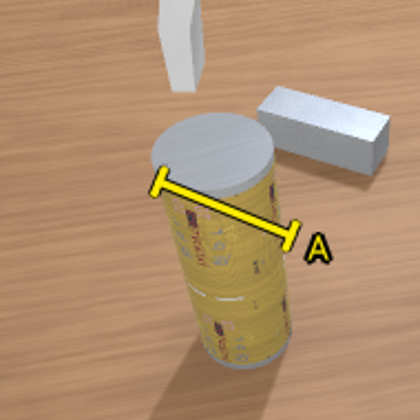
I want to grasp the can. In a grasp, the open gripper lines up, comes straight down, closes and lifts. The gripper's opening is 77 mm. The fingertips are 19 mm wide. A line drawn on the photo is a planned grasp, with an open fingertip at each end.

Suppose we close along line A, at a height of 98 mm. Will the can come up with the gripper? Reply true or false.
true
